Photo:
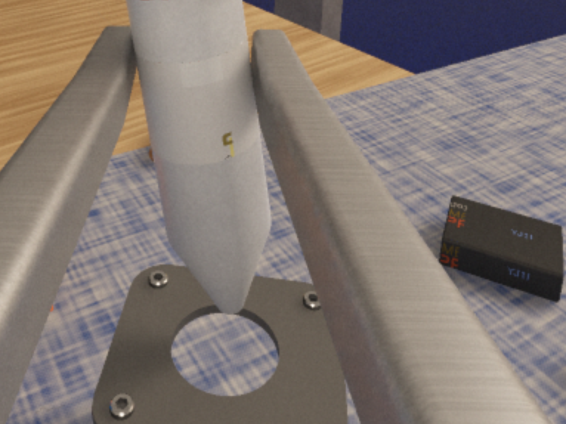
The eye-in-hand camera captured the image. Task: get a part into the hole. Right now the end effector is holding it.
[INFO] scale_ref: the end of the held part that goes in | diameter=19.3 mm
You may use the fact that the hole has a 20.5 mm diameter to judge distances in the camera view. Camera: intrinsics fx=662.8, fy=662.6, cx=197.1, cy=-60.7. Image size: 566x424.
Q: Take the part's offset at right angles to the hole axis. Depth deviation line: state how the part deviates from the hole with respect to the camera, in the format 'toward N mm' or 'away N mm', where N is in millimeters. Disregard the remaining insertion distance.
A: away 2 mm
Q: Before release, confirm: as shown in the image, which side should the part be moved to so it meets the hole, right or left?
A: Left
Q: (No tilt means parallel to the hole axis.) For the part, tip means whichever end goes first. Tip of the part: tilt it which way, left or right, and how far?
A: 10° to the left
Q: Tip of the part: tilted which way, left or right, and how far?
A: 10° to the right
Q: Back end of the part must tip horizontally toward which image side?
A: Right
